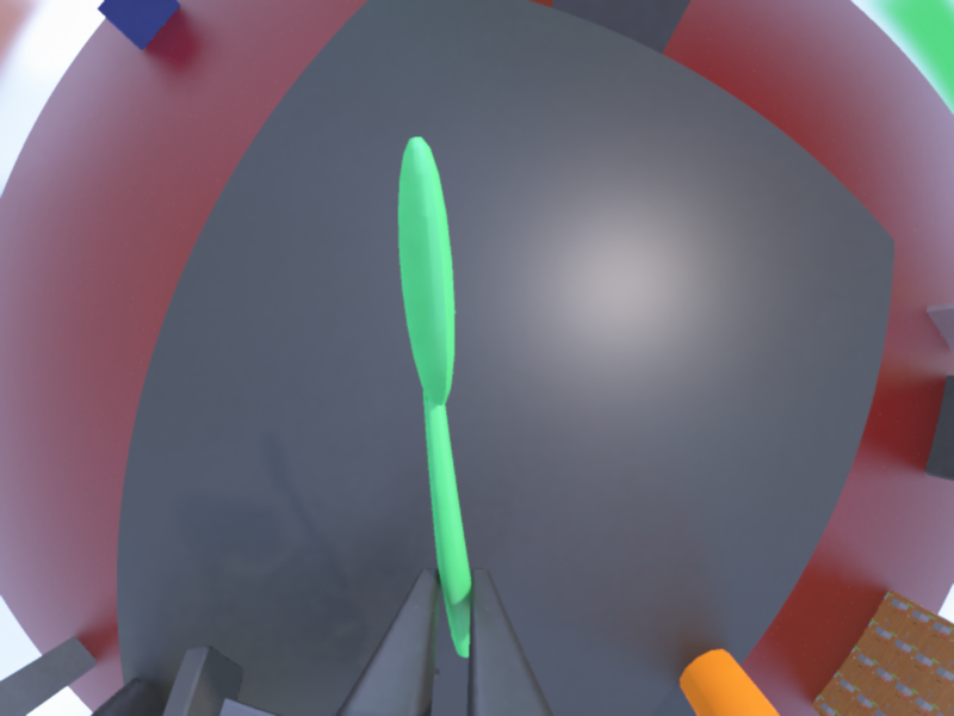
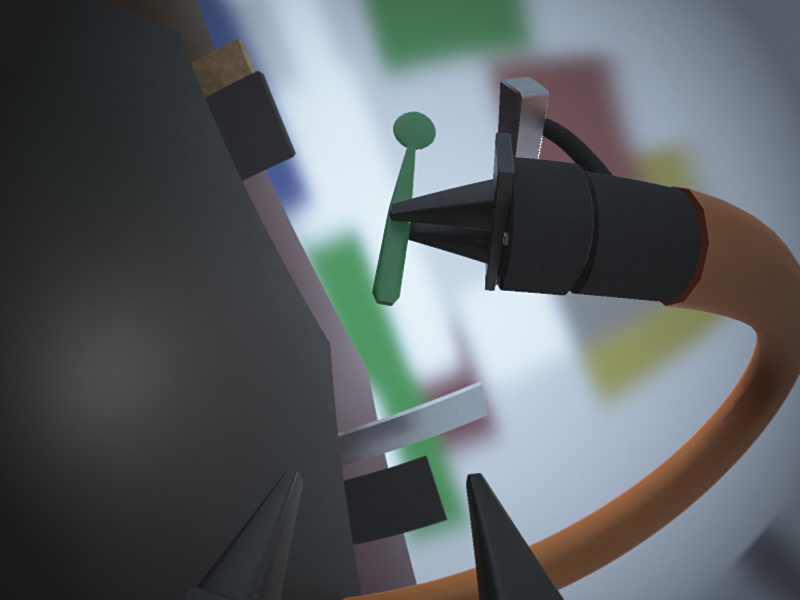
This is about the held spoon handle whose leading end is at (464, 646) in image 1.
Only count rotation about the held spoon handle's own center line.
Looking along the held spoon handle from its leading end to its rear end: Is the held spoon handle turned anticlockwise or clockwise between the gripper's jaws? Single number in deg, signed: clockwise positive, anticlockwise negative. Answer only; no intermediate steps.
19

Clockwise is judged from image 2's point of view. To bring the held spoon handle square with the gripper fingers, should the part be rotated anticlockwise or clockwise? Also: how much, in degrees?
anticlockwise, 19°

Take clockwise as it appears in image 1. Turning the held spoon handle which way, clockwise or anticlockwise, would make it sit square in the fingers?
clockwise

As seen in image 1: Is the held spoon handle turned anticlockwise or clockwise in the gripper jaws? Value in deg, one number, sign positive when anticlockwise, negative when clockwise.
19

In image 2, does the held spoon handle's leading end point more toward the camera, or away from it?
toward
